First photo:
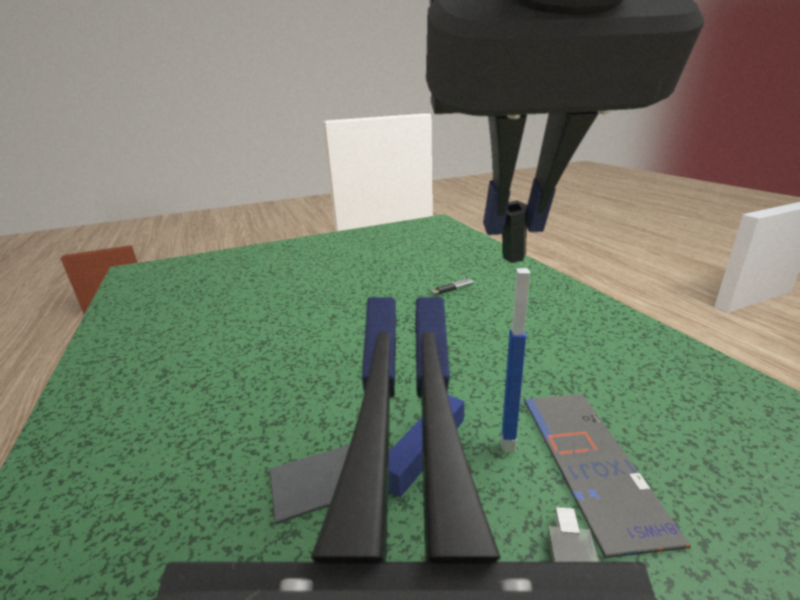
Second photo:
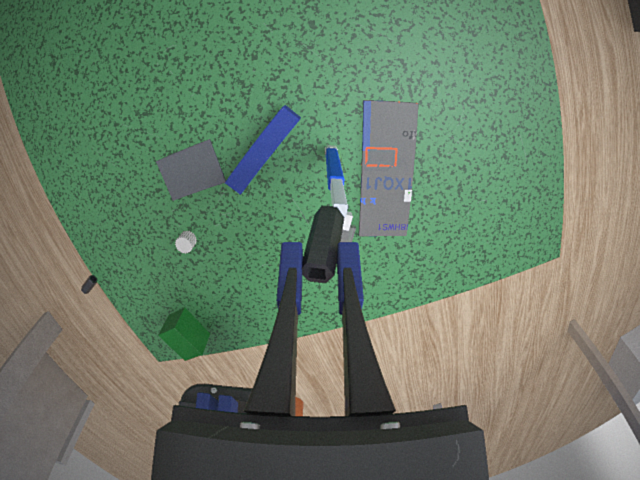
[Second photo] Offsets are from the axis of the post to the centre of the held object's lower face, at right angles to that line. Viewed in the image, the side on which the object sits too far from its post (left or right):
Left
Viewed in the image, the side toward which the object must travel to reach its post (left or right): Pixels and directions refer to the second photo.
Right
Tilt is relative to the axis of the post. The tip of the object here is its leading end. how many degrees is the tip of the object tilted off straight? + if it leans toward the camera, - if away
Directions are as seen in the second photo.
+18°
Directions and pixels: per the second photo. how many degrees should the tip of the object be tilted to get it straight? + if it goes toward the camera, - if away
-18°
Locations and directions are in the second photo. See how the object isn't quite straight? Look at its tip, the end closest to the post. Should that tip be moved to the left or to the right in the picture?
Left
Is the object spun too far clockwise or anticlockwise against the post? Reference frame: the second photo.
anticlockwise
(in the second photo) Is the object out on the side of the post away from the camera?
No
